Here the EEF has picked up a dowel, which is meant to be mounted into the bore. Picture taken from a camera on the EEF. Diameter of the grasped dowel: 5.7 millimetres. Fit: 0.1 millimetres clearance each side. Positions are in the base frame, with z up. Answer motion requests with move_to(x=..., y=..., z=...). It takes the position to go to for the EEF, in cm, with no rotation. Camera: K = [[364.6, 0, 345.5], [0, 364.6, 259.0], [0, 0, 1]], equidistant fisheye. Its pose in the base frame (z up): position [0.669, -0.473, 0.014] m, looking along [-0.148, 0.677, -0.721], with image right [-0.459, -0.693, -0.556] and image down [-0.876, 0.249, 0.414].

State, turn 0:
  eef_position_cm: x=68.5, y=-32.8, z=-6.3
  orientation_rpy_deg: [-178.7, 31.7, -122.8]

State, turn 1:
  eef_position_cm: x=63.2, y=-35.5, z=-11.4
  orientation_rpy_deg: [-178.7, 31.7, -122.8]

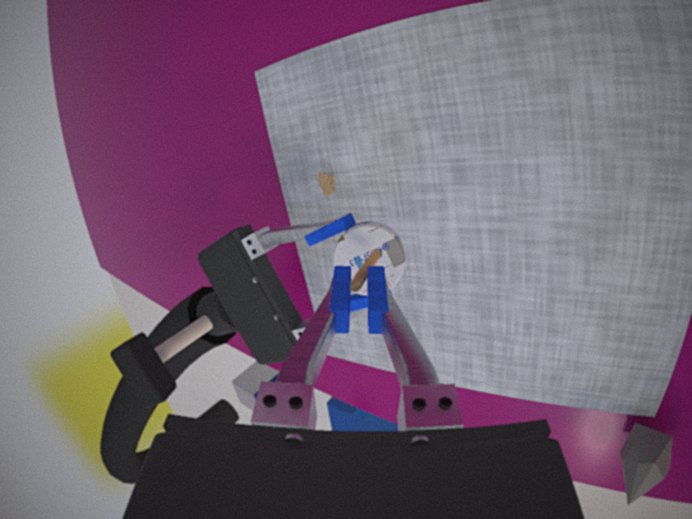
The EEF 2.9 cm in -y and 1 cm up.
move_to(x=63.2, y=-38.4, z=-10.4)

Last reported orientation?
[-178.7, 31.7, -122.8]

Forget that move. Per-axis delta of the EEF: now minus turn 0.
x=-5.3, y=-2.7, z=-5.1

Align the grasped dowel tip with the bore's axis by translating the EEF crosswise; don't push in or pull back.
move_to(x=63.0, y=-35.4, z=-11.4)
